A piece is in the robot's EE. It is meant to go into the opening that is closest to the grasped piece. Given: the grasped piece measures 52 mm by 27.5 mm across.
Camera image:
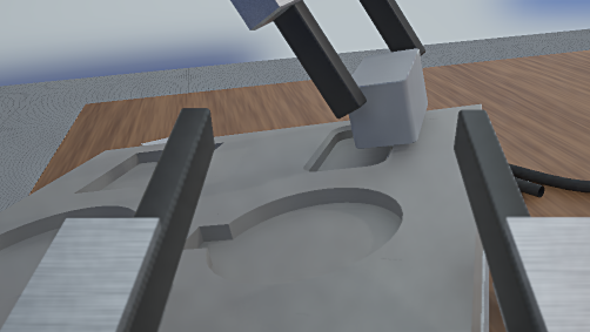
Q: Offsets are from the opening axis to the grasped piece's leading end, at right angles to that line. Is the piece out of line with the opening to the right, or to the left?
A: right
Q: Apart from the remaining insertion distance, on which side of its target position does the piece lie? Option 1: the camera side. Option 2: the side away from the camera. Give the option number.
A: 2
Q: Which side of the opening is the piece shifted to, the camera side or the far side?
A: The far side, 6.6 mm.
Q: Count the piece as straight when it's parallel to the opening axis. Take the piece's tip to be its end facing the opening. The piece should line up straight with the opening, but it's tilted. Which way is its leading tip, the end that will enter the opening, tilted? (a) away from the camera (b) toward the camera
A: a
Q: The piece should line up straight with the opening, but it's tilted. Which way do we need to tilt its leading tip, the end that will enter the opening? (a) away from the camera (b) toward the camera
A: b
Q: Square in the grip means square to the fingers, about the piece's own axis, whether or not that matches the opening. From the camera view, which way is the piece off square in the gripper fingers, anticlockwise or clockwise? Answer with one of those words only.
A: anticlockwise
